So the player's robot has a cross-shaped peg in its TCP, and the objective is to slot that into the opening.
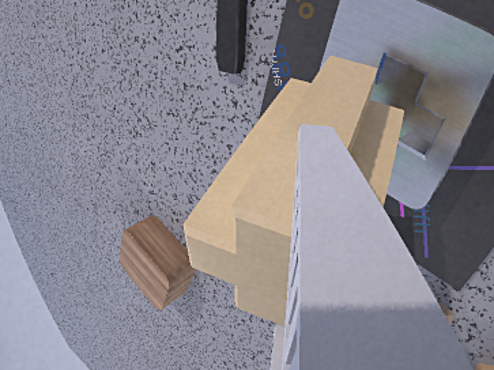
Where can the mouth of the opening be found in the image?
(386,113)
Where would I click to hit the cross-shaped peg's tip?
(343,110)
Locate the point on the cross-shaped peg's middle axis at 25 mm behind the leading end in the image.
(321,159)
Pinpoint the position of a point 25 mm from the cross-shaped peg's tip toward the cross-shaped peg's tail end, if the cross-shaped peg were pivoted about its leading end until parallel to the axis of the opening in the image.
(298,131)
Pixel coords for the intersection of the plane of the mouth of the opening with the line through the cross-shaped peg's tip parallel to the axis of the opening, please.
(364,100)
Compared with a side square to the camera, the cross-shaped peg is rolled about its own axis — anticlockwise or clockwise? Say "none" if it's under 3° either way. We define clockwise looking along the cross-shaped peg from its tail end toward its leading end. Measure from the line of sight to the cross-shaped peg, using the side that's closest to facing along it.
Anticlockwise
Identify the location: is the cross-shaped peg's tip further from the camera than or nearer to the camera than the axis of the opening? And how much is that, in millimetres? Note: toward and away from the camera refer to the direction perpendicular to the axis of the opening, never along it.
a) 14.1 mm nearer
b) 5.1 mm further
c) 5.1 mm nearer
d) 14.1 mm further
b
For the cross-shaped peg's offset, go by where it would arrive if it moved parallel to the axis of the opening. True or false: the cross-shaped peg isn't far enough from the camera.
False
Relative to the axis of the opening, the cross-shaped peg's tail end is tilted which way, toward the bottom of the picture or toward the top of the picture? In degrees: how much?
Down, 21°
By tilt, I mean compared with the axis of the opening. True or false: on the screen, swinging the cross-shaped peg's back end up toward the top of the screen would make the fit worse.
False
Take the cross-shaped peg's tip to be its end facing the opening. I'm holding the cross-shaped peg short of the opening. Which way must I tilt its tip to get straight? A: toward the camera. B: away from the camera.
A
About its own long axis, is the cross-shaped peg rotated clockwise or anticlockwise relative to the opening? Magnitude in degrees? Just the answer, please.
Anticlockwise, 3°
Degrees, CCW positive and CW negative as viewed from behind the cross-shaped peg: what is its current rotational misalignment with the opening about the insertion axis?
3°
